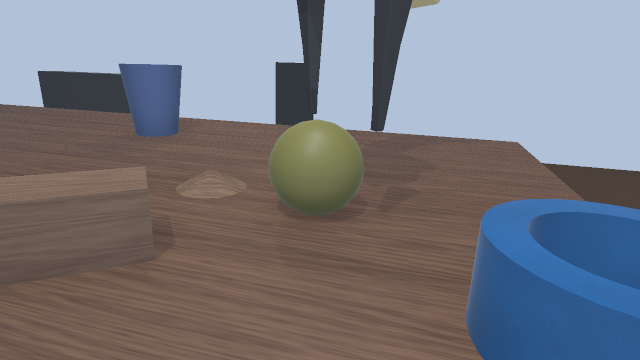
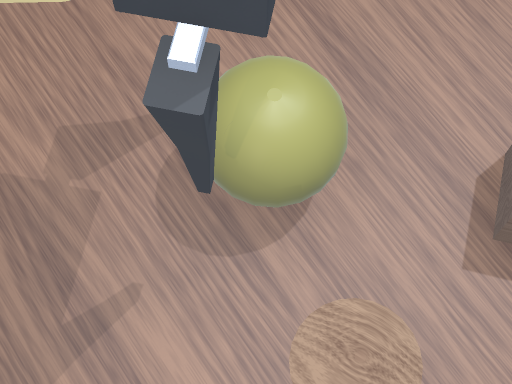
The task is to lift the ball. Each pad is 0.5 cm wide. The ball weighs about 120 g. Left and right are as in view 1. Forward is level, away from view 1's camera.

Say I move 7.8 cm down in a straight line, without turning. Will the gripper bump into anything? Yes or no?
Yes
